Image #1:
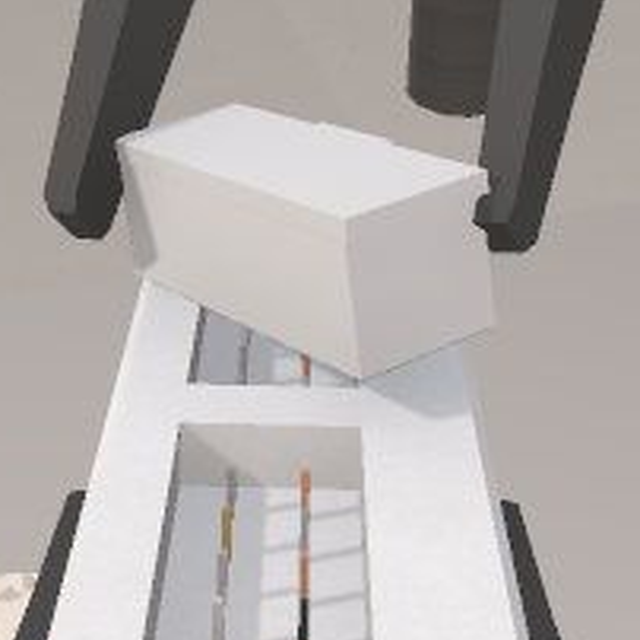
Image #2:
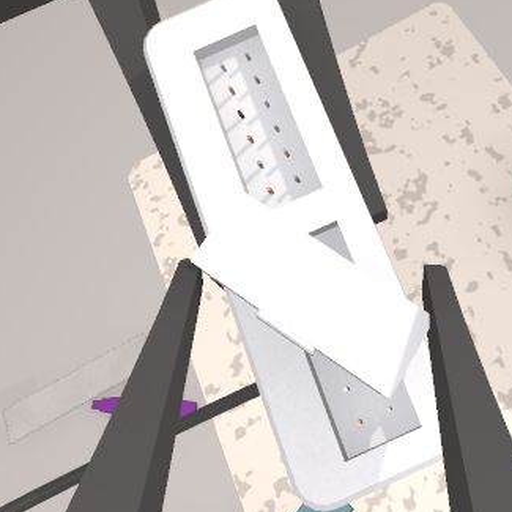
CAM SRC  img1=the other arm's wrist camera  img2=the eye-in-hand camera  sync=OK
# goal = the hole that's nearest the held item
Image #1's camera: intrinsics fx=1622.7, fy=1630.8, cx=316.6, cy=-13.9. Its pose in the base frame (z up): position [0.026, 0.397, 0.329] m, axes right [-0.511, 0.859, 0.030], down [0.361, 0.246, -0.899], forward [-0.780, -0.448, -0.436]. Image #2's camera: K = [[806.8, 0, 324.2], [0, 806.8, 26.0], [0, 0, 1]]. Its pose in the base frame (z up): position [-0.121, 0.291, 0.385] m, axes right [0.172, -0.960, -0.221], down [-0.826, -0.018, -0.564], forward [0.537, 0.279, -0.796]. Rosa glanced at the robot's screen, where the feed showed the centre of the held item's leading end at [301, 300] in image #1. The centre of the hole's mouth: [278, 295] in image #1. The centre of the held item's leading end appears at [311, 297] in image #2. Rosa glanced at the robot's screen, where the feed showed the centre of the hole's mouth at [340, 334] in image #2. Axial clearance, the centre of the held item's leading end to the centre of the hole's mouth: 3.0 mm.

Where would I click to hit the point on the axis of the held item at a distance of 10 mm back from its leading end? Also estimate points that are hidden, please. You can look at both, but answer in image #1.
[288, 198]
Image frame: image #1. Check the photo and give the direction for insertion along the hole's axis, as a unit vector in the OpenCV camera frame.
[-0.03, 0.98, 0.21]
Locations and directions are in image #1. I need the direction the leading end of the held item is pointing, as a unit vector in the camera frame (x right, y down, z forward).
[0.12, 0.98, 0.18]
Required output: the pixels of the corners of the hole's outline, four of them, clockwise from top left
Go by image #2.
[266, 251], [336, 220], [422, 426], [344, 462]
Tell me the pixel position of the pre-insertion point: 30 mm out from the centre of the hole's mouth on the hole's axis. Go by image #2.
[318, 328]
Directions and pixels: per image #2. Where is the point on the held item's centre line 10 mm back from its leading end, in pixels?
[311, 291]
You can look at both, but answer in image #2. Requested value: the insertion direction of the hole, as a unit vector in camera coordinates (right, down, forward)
[0.13, 0.38, 0.92]
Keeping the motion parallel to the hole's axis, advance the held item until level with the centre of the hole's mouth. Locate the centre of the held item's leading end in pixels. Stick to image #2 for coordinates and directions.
[313, 298]
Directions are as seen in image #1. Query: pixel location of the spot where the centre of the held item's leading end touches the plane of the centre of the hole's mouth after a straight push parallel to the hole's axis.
[300, 329]
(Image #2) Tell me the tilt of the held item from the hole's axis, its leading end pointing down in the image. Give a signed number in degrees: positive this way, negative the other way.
1.5
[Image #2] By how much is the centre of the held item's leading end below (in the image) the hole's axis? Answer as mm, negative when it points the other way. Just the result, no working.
-6.5
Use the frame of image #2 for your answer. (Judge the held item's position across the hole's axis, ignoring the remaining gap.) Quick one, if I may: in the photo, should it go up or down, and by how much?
Down, 6.5 mm
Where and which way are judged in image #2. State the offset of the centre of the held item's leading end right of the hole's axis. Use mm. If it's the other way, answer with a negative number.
-5.2
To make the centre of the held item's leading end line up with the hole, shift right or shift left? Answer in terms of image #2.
right
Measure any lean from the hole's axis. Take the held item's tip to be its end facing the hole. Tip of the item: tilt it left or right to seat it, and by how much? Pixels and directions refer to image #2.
Right by 8.5°
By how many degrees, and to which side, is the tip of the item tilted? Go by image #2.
8.5° to the left
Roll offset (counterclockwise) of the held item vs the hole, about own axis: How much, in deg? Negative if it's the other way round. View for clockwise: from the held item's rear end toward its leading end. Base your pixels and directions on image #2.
34.9
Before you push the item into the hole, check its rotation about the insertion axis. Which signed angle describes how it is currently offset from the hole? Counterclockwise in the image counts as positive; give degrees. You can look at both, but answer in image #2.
+34.9°
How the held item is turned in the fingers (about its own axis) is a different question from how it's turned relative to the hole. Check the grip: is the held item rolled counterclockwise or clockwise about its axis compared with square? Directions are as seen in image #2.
clockwise
